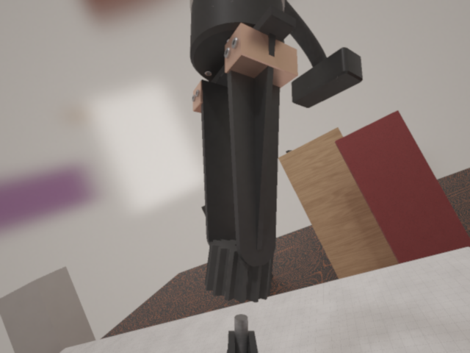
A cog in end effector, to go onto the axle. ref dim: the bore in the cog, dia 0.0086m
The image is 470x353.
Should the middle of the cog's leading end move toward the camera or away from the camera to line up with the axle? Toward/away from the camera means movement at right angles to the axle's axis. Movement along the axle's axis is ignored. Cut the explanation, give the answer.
Toward
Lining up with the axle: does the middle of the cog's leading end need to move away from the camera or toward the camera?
Toward
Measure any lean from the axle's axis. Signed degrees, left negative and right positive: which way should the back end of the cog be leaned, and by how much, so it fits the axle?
-7°
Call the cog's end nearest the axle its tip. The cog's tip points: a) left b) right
a
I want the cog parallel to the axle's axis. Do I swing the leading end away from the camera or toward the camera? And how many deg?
Toward, 1°
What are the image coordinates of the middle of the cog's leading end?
[237, 287]
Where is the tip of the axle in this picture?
[241, 317]
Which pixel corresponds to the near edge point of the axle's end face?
[241, 320]
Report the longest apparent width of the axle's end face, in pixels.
14 px
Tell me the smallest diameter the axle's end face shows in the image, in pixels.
7 px
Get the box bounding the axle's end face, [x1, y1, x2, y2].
[234, 314, 247, 320]
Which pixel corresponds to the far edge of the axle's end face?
[241, 314]
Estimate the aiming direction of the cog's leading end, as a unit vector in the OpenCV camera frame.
[-0.12, 0.98, -0.13]
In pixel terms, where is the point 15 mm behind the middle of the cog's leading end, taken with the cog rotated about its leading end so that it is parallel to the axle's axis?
[237, 261]
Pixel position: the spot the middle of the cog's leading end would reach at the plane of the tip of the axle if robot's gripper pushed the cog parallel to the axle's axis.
[237, 313]
